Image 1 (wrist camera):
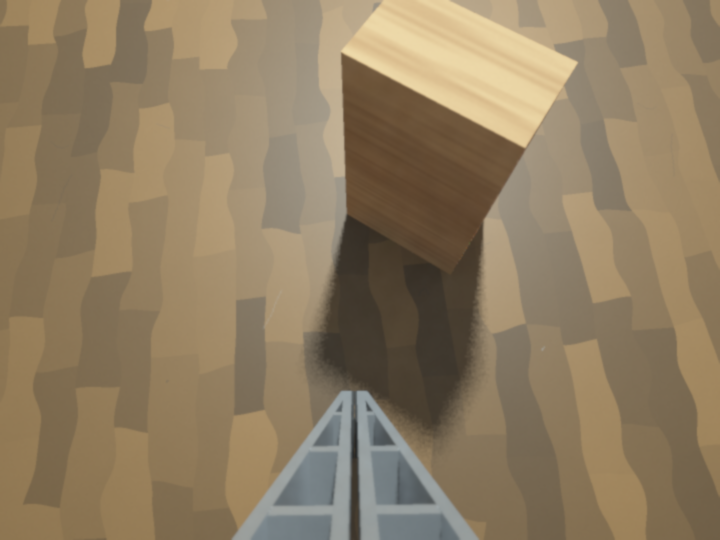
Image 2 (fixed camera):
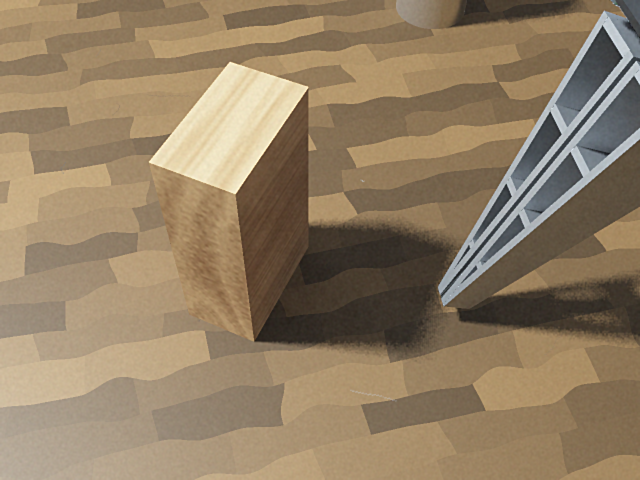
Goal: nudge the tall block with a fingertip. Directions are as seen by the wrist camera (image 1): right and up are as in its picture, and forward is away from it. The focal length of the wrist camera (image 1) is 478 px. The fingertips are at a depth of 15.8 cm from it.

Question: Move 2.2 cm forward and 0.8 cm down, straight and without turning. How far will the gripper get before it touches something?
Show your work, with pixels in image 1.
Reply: Path of the gripper's tip: [354, 408] to [354, 411]
Height above the table: 0.8 cm to -1.5 cm
After 0.7 cm, a finger hits the table at [344, 425].
Answer: About 0.7 cm
